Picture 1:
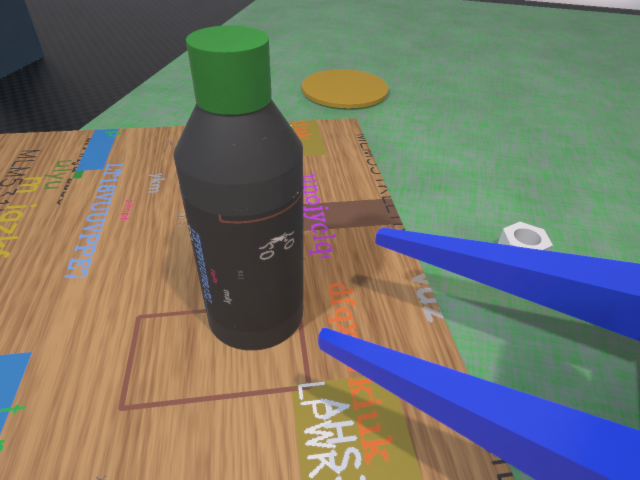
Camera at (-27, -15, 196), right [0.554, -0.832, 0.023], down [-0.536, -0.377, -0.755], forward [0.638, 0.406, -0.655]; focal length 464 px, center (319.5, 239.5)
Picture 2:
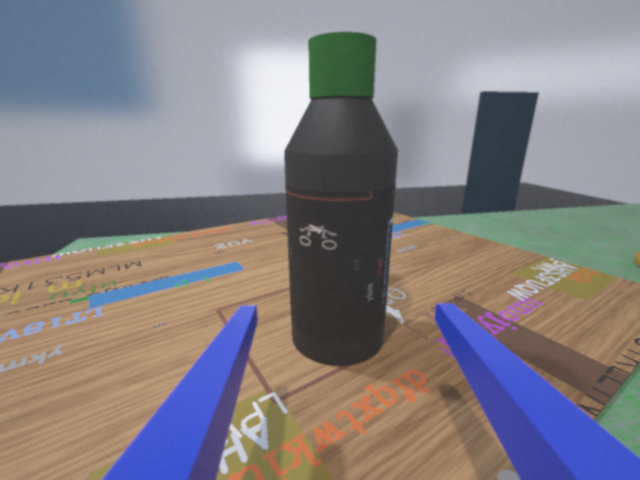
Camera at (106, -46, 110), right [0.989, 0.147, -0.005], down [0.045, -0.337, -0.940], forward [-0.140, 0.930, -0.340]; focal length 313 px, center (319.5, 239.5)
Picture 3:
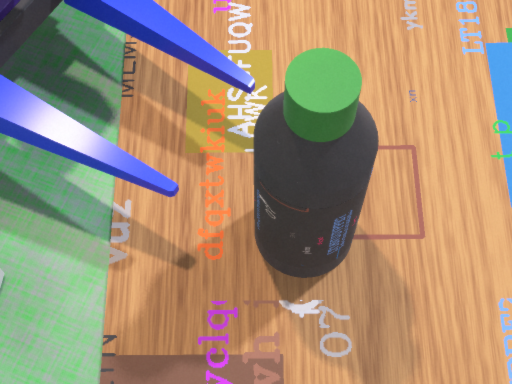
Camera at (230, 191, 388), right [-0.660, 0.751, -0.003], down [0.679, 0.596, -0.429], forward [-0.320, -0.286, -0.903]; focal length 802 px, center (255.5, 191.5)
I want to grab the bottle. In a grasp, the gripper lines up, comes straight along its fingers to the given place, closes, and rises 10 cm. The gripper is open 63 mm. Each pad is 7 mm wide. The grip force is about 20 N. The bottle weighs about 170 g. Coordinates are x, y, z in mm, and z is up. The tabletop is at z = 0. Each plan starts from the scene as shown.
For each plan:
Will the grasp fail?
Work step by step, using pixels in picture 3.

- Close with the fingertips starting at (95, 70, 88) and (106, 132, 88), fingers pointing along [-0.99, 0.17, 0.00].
Open fingertips: (255, 110) and (351, 213)
Their height above the table: 88 mm
Way in: clear.
The fingers overlap it by 19 mm from their tips.
Width at the pads: 49 mm
Once gripped, the pads press on it about 15° from head-on.
Weight: about 170 g
Center of mass: (310, 180)
The pads can hold that.
Answer: No.

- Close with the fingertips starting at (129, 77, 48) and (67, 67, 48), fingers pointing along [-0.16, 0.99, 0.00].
Open fingertips: (217, 210) and (288, 111)
Their height above the table: 48 mm
Way in: clear.
Between the pads: nothing. They close 5 mm short of it.
Answer: Yes.
